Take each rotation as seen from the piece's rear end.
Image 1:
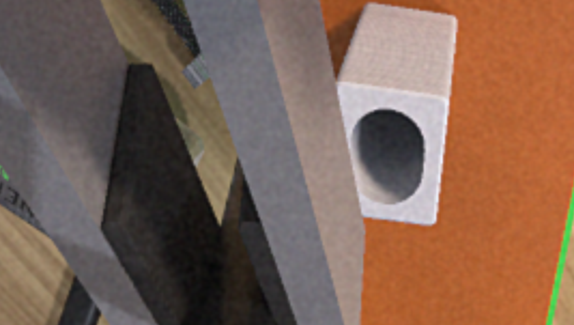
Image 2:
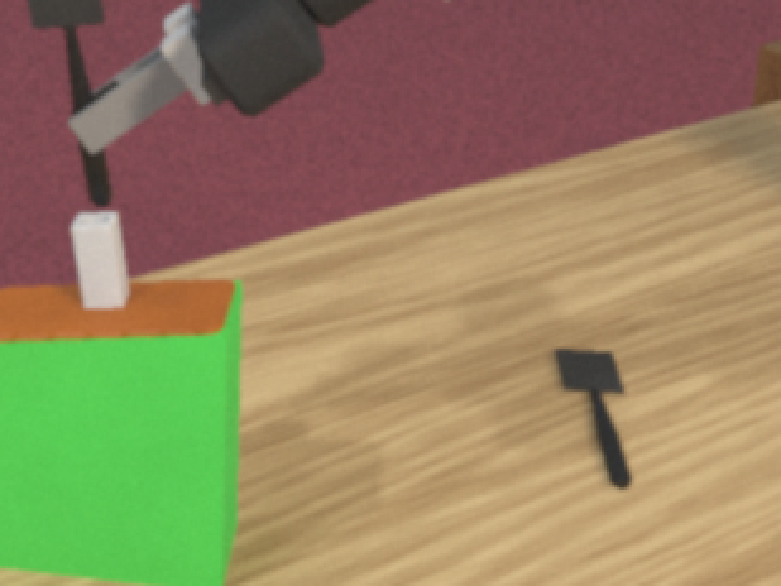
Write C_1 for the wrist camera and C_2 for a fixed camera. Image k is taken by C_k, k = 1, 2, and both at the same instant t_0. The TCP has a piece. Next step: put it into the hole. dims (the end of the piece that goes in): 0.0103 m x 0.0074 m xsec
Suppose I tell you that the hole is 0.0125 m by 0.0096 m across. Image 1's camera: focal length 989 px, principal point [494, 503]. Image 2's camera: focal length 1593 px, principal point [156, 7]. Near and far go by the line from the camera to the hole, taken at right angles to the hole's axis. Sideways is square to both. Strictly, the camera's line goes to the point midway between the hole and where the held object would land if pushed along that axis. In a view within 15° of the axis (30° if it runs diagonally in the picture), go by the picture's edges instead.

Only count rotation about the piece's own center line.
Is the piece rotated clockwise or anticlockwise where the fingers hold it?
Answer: Clockwise
